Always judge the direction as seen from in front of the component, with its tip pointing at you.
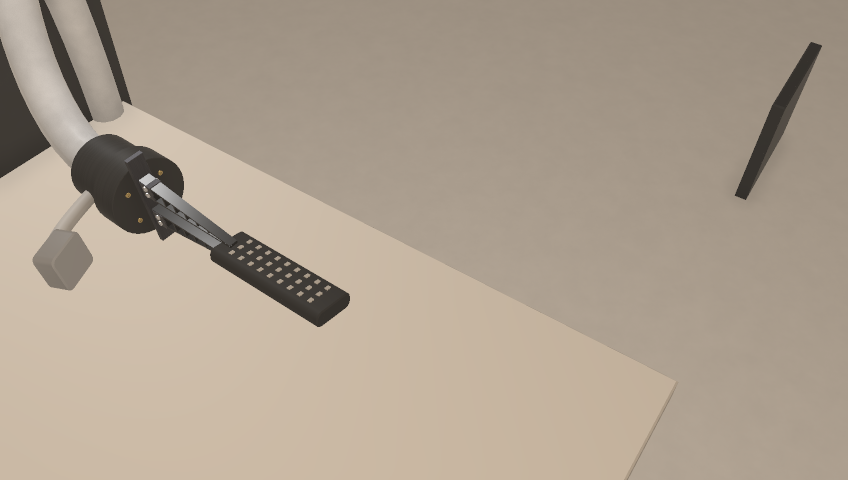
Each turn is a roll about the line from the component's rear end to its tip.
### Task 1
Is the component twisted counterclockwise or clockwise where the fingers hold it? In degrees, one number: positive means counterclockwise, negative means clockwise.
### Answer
-12

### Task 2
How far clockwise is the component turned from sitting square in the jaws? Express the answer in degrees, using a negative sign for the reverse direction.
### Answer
12
